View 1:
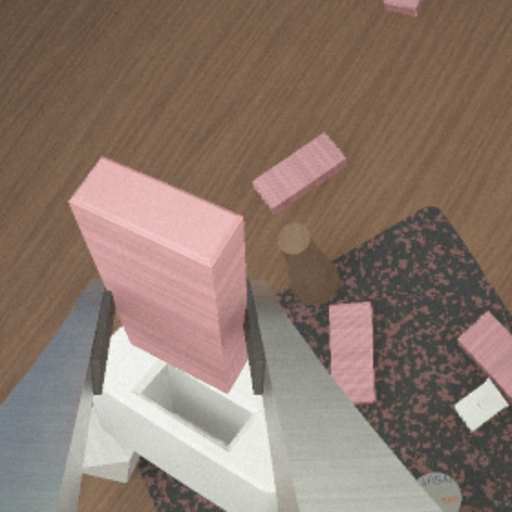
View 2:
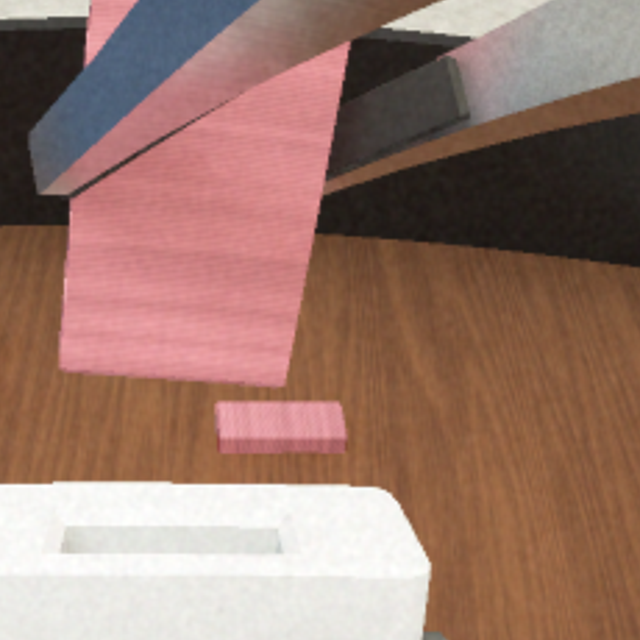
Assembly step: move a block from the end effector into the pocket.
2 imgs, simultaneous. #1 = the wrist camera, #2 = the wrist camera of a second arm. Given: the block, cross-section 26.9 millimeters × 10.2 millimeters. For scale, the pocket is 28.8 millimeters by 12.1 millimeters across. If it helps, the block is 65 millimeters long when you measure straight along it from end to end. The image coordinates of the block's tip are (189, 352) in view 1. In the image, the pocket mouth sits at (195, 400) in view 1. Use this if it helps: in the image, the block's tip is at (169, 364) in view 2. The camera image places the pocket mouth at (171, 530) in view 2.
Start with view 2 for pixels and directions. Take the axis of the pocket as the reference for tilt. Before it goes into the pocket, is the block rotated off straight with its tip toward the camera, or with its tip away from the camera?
It's rotated with its tip away from the camera.
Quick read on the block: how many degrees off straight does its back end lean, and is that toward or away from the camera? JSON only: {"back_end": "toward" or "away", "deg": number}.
{"back_end": "toward", "deg": 12}
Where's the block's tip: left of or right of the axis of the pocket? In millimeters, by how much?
left, 0.4 mm
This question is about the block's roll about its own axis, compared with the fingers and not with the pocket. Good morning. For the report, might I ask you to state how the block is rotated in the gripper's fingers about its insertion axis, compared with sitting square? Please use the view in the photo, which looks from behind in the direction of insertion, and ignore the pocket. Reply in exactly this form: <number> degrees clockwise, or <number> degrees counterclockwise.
30 degrees clockwise
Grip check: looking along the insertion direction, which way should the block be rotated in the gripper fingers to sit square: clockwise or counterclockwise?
Counterclockwise
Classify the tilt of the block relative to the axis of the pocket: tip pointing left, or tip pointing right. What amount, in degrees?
left, 7°
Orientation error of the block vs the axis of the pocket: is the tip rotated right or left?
left
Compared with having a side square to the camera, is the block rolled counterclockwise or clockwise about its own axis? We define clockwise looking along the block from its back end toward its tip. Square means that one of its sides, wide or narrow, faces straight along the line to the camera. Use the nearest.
counterclockwise
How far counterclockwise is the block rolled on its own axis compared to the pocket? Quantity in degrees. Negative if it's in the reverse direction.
+5
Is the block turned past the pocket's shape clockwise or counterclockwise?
counterclockwise
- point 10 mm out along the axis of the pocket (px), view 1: (193, 380)
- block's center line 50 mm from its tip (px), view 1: (164, 250)
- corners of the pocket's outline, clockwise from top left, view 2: (65, 513), (277, 514), (286, 549), (56, 548)
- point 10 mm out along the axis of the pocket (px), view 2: (172, 457)
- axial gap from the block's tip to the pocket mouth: 22.2 mm
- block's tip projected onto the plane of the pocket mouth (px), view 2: (168, 530)
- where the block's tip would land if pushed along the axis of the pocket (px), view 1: (194, 399)
